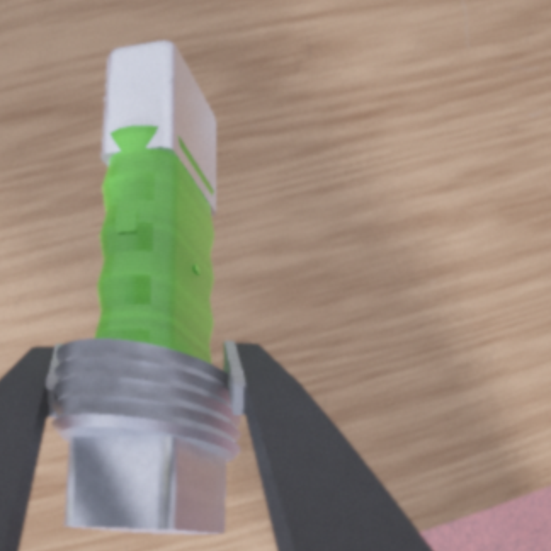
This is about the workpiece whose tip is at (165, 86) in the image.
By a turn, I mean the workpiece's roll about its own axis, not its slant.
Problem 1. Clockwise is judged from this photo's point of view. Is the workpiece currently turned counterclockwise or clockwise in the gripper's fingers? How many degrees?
counterclockwise, 19 degrees
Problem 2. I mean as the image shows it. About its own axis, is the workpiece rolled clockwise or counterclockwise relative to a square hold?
counterclockwise
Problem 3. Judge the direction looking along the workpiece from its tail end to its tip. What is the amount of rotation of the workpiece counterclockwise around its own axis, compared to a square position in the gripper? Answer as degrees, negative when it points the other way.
19
